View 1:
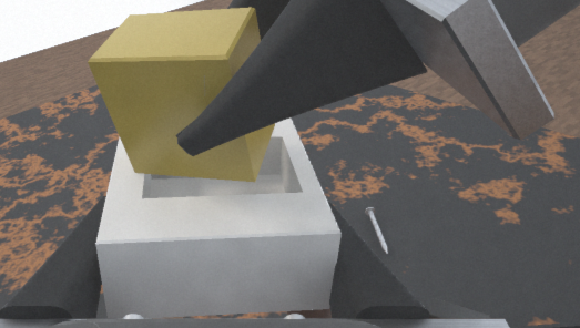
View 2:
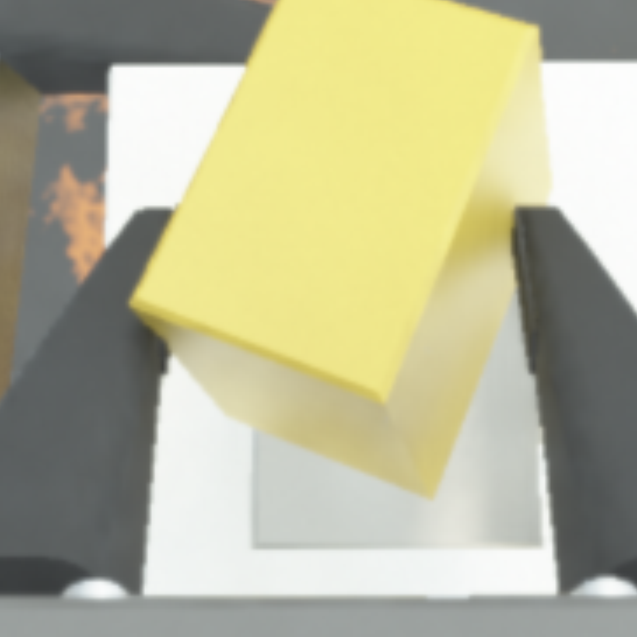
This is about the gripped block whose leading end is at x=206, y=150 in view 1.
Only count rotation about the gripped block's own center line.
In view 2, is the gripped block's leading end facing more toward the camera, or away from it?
Away

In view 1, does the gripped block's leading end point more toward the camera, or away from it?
Away

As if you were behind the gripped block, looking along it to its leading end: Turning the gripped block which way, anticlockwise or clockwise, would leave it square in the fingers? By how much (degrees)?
24° anticlockwise
